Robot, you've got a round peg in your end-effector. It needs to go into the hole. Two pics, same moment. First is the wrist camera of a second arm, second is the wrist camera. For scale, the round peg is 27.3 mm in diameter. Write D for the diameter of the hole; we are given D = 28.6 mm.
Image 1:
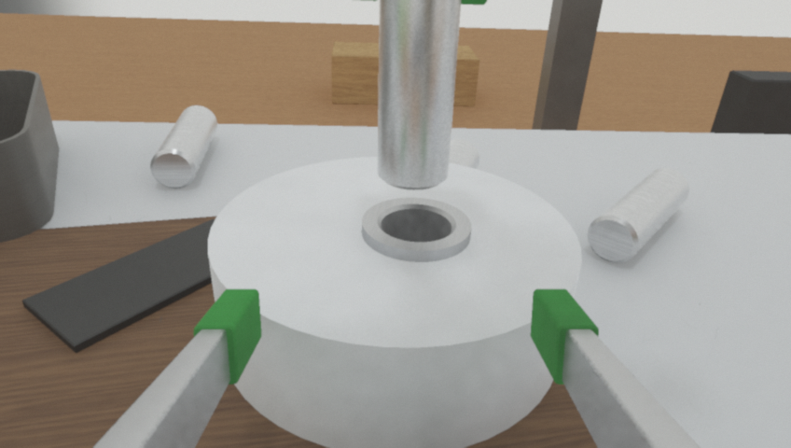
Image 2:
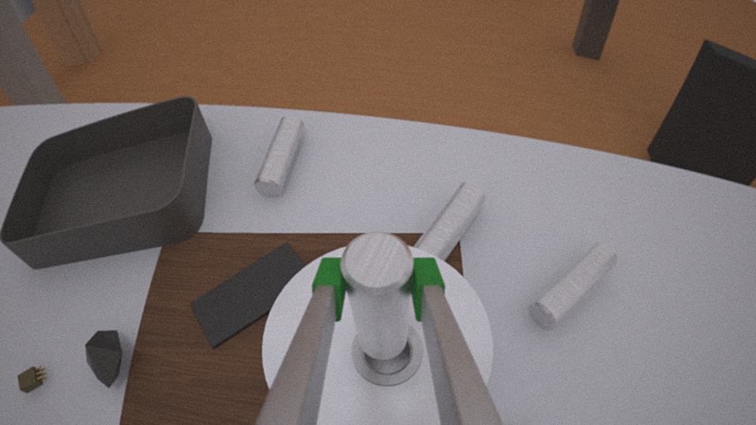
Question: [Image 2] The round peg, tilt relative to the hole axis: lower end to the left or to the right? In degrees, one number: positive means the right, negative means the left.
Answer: 0.3
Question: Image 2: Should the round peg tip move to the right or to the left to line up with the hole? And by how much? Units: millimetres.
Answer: 2.0 mm right
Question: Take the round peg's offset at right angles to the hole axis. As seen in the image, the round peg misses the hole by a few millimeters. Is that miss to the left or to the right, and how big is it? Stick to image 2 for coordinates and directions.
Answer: To the left, 2.0 mm
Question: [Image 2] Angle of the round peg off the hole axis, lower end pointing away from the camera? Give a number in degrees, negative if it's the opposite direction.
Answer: -1.2
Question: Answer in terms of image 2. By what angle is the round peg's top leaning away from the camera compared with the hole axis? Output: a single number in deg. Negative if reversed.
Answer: 1.2
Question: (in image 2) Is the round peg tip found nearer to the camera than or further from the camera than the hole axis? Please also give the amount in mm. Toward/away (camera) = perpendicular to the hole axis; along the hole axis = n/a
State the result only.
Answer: 2.4 mm further
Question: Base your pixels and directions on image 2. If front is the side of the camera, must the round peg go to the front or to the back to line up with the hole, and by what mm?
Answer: To the front, 2.4 mm.
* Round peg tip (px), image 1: (412, 177)
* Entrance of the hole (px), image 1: (416, 221)
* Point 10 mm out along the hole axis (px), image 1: (418, 199)
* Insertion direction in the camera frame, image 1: [-0.04, 0.87, 0.49]
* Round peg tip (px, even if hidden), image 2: (383, 338)
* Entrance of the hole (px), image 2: (387, 350)
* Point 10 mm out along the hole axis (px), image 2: (387, 345)
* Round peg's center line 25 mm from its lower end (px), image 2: (381, 322)
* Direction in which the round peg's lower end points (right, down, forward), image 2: [0.04, 0.60, 0.80]
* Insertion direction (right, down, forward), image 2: [0.03, 0.58, 0.81]
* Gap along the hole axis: 18.6 mm
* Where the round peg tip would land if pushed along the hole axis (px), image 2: (383, 346)
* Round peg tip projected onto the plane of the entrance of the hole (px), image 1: (410, 219)
